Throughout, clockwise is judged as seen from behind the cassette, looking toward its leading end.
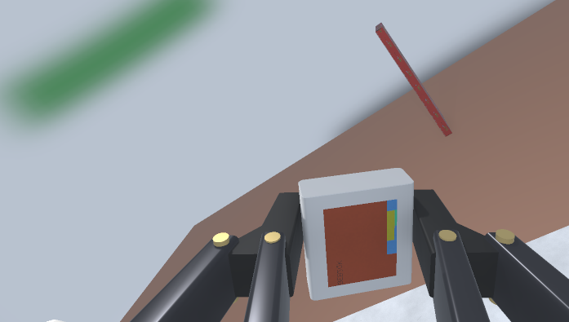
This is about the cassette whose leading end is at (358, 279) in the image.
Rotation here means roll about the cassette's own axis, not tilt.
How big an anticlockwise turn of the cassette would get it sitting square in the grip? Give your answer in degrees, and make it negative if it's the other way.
-13.1
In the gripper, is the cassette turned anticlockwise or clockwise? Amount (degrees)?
anticlockwise, 13.1°
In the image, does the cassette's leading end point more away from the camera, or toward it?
away
